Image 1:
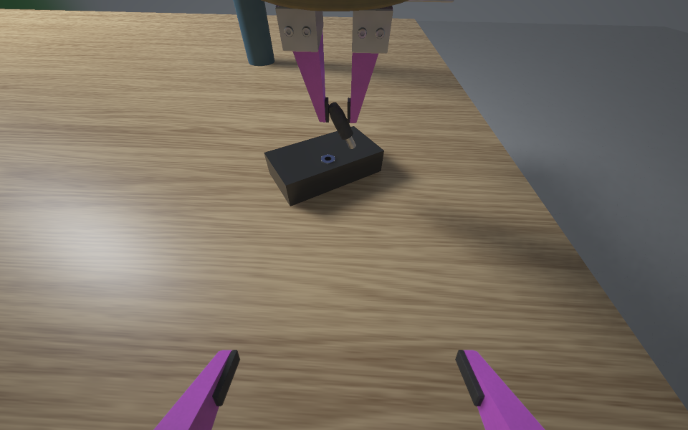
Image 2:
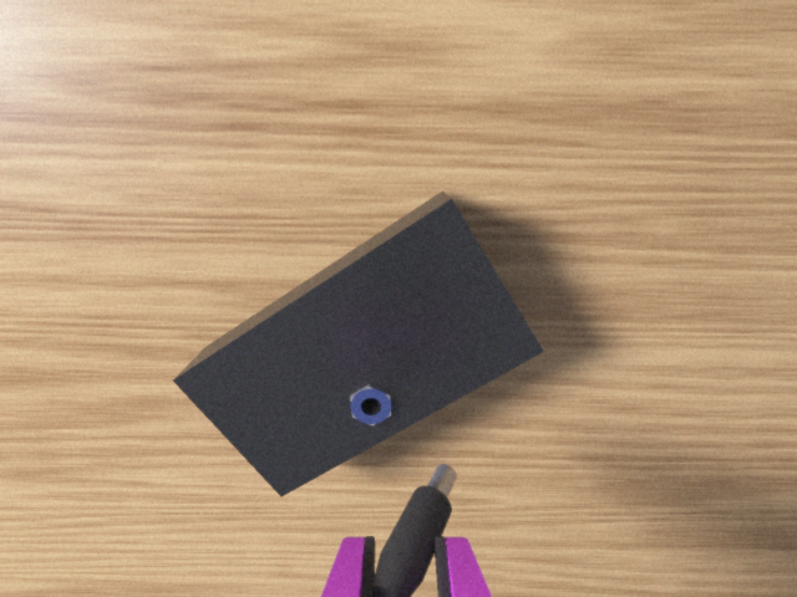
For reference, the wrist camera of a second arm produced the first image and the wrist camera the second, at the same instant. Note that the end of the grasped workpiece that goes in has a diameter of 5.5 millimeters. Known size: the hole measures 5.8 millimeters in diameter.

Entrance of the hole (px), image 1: (327, 158)
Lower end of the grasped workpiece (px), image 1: (353, 147)
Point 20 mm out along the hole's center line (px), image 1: (326, 136)
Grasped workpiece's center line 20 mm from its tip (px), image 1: (341, 124)
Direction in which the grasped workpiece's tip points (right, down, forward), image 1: [0.41, 0.59, 0.69]
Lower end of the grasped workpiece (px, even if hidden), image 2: (447, 471)
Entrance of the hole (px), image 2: (371, 406)
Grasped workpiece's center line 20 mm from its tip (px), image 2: (417, 534)
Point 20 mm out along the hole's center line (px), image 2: (365, 453)
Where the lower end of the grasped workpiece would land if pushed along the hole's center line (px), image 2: (441, 431)
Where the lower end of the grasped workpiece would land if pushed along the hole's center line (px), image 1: (352, 165)
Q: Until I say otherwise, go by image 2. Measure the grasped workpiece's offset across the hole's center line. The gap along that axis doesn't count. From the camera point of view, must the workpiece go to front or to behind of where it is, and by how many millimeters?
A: To front, 8.8 mm
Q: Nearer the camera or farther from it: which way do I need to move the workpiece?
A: Nearer the camera.
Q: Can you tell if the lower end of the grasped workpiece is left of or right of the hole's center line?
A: Right
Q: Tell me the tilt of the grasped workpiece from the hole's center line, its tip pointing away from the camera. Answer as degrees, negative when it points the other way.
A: -1
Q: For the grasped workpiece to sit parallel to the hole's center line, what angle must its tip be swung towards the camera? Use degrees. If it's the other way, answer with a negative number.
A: -1
